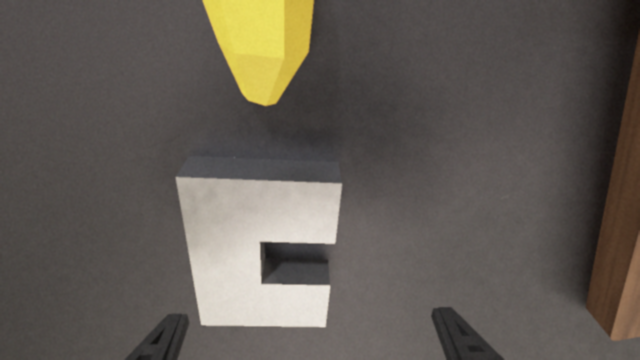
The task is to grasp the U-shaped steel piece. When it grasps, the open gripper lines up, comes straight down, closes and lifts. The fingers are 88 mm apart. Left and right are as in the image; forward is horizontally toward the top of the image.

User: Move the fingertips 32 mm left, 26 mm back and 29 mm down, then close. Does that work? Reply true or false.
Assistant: false

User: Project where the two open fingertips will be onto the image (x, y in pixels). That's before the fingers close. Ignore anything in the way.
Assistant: [149, 301] and [337, 296]
